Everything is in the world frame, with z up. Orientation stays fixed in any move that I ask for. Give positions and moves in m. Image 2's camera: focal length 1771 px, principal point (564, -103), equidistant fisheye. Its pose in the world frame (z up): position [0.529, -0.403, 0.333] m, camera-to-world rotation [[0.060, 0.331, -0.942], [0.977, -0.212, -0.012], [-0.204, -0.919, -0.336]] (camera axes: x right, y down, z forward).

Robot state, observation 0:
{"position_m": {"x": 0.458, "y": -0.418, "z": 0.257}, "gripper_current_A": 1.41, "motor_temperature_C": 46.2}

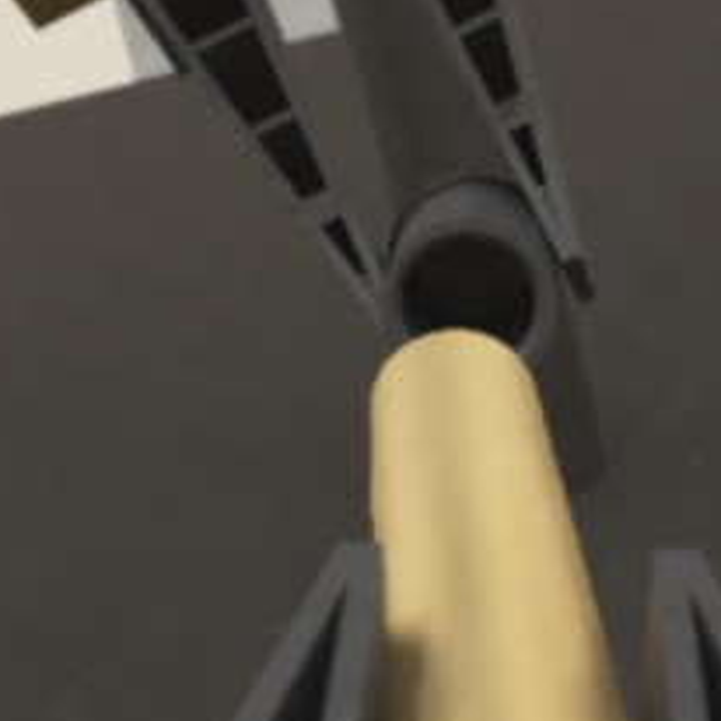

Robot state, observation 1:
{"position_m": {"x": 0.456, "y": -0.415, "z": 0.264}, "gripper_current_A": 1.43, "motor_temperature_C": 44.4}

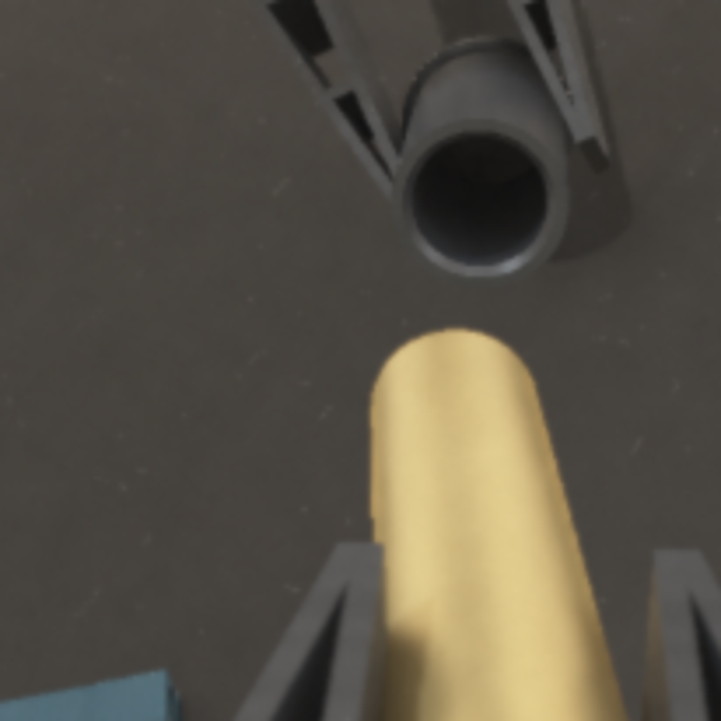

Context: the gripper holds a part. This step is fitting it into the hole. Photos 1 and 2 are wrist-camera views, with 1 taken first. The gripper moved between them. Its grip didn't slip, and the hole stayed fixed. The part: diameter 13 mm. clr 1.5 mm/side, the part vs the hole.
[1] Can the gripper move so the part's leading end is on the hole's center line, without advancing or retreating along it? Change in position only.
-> {"x": 0.001, "y": -0.001, "z": -0.004}

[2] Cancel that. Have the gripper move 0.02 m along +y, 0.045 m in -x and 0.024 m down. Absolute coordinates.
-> {"x": 0.411, "y": -0.395, "z": 0.240}
